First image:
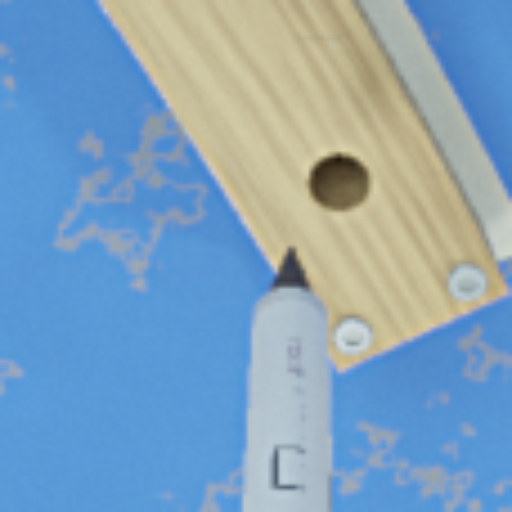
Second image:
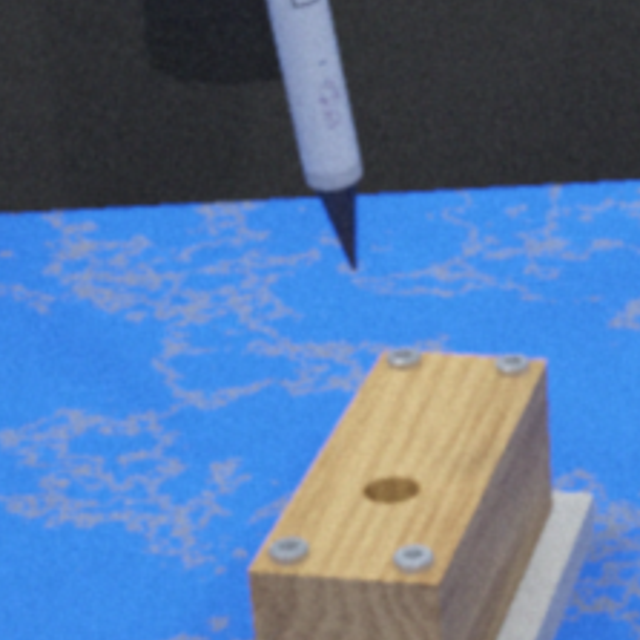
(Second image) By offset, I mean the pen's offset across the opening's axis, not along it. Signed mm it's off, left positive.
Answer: 3.5 mm
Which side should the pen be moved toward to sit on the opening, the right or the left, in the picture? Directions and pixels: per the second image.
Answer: right
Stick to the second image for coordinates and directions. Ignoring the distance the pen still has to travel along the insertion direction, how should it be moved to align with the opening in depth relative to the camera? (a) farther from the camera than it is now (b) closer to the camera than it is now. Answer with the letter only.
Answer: b
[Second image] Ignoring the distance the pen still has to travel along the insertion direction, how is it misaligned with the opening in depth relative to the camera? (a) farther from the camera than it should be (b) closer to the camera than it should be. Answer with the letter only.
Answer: a
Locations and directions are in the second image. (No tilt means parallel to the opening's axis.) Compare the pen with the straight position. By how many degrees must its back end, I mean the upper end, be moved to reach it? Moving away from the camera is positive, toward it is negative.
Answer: +6°
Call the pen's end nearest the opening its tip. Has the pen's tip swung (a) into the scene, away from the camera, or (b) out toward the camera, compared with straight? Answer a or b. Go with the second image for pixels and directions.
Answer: a
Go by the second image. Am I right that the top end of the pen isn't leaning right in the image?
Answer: Yes
